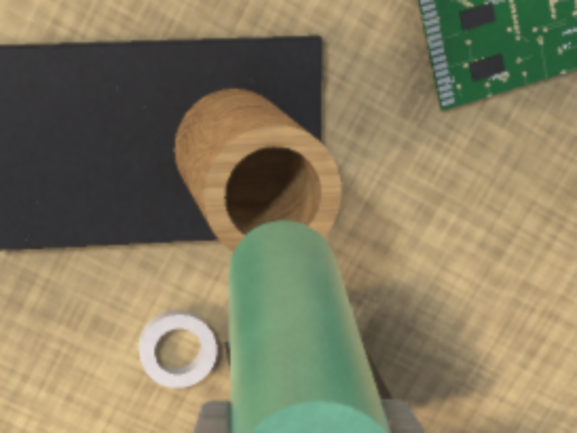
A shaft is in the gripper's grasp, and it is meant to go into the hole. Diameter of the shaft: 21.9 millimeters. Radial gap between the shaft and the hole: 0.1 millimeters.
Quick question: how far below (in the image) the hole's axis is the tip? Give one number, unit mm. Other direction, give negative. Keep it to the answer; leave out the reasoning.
+8.2
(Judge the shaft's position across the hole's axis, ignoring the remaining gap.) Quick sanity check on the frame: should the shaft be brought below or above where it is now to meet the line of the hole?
Above
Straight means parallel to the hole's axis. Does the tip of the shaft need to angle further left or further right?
Further left
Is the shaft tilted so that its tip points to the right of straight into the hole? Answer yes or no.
yes
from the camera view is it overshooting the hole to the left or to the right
to the left
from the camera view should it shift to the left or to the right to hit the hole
to the right
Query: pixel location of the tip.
[282, 273]
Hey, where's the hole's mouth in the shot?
[273, 195]
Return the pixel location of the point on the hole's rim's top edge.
[273, 146]
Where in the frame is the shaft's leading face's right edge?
[337, 274]
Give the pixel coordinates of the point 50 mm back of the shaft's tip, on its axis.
[296, 357]
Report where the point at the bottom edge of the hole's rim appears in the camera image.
[272, 243]
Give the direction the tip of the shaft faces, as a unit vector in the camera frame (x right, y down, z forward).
[0.00, -0.36, 0.93]
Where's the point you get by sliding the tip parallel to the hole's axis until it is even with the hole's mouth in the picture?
[253, 232]
